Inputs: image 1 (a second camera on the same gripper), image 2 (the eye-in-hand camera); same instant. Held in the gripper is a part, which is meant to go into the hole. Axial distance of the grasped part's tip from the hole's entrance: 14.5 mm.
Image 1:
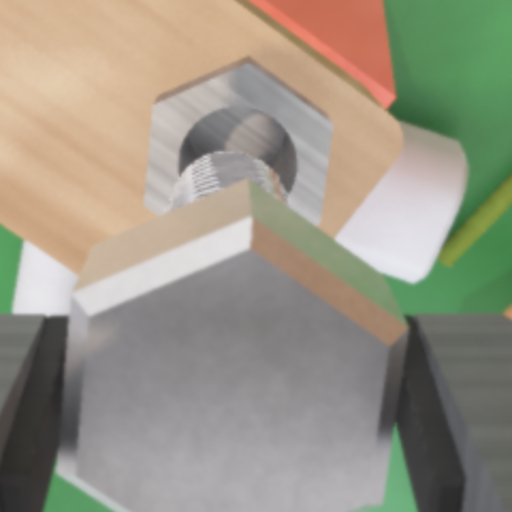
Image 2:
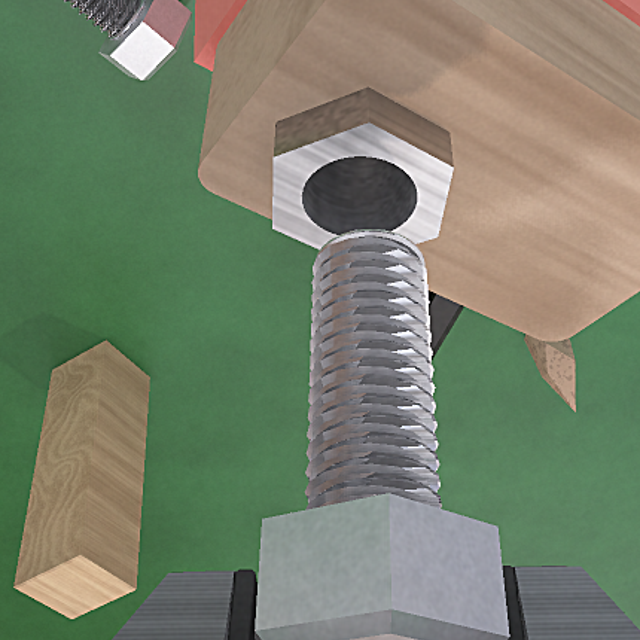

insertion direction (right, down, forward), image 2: [-0.01, -0.77, 0.63]
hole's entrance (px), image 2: (359, 199)

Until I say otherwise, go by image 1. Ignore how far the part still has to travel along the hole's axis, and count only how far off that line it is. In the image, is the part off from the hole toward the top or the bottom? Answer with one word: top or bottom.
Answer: bottom

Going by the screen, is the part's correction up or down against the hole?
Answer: The correction is up on the screen.
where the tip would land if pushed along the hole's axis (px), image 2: (368, 189)
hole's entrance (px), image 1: (237, 165)
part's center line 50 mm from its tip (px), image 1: (230, 385)
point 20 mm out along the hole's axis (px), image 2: (361, 303)
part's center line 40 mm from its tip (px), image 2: (374, 538)
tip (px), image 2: (369, 263)
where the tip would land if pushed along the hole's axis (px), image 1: (228, 178)
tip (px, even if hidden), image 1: (228, 207)
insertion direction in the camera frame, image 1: [0.00, -0.19, 0.98]
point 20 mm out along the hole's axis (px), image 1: (238, 204)

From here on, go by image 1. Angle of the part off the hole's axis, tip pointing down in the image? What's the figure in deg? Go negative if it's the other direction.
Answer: 1
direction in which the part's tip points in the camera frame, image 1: [0.00, -0.17, 0.99]

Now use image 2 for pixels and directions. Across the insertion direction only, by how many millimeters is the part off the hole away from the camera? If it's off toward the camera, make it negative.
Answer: -2.0 mm

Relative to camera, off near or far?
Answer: Near
